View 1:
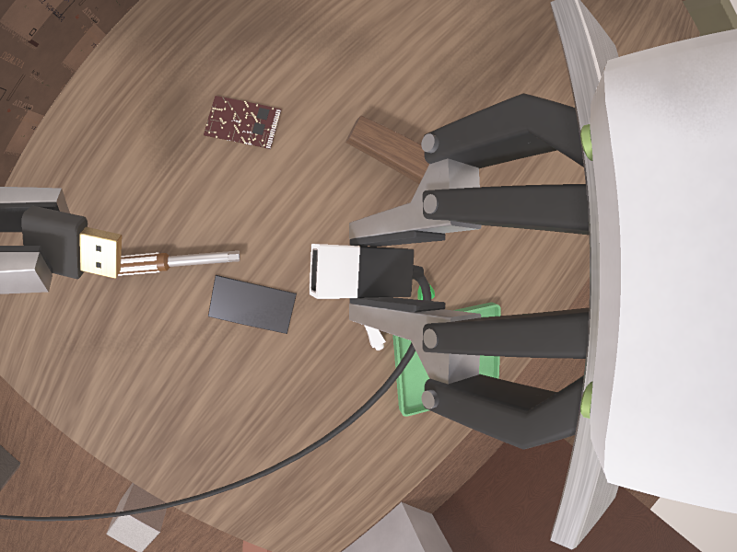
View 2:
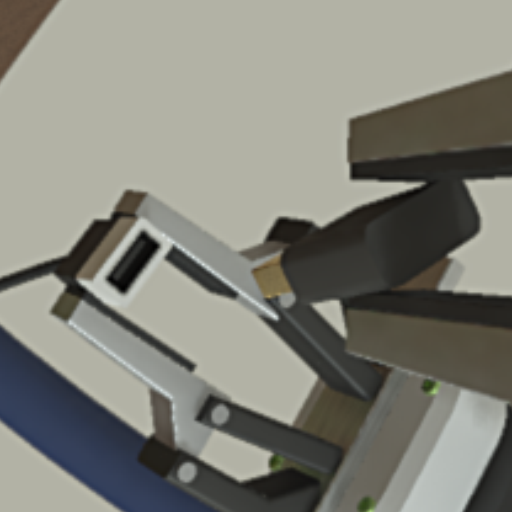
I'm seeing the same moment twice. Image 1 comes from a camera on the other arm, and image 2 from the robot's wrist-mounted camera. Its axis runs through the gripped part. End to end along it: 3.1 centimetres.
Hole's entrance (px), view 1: [314, 270]
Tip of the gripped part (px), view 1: [118, 256]
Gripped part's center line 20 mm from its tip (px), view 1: [59, 243]
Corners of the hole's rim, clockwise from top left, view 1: [312, 249], [317, 250], [315, 292], [311, 289]
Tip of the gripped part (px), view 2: [288, 266]
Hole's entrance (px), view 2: [133, 262]
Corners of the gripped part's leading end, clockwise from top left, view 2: [249, 270], [311, 235], [325, 262], [263, 299]
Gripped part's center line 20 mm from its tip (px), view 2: [369, 244]
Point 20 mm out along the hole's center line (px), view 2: [168, 265]
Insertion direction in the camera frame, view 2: [-0.55, 0.02, 0.83]
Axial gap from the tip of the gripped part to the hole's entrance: 59 mm
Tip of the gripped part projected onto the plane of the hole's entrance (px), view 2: [150, 256]
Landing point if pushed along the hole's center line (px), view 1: [316, 260]

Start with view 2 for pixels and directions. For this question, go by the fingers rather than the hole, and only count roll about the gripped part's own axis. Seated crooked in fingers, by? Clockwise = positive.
-25°

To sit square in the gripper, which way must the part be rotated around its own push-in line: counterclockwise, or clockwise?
It must be rotated clockwise, by 25 degrees.

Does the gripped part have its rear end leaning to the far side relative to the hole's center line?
Yes

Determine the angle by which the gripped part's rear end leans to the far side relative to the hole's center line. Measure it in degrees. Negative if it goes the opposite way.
3

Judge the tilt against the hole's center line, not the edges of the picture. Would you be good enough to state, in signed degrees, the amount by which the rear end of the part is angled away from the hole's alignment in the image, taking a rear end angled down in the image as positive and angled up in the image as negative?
-10°

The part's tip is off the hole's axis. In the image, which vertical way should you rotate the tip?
Up

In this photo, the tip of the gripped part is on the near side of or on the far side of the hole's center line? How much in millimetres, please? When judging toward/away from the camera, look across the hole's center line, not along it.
4 mm to the far side

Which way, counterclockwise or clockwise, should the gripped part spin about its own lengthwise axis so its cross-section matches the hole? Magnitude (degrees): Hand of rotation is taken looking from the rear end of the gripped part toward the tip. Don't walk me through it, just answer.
26 degrees counterclockwise

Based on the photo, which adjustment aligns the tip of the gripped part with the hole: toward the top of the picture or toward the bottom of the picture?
Down

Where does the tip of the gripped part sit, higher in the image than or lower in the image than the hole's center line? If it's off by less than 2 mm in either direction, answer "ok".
ok

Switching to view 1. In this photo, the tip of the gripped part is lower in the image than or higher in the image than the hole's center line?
Higher

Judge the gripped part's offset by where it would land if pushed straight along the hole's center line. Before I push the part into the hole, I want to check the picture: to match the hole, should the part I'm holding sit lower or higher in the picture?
lower
